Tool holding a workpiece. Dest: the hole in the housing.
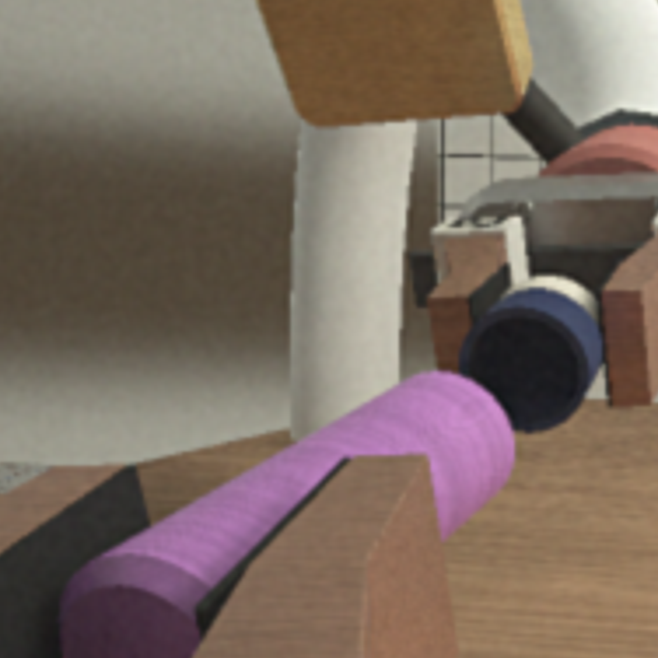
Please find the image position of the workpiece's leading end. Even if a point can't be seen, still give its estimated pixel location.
[452, 436]
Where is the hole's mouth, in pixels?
[523, 371]
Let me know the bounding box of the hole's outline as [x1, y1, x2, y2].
[468, 317, 579, 423]
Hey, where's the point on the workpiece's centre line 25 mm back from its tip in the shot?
[357, 505]
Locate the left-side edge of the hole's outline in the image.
[468, 371]
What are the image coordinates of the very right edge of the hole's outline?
[579, 371]
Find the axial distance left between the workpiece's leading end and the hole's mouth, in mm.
53
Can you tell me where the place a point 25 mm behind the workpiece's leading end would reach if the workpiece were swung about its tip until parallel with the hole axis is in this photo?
[396, 508]
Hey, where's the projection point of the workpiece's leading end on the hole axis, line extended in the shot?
[444, 480]
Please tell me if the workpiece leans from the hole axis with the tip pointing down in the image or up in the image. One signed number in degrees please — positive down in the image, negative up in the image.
0
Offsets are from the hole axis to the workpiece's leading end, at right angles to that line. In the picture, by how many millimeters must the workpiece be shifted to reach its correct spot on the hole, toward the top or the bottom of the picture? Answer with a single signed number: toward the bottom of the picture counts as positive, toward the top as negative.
+6 mm
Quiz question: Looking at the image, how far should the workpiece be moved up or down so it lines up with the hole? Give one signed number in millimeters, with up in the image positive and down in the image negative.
-6 mm
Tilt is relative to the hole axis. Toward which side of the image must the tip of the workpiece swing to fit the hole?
Left
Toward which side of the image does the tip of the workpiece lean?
Right
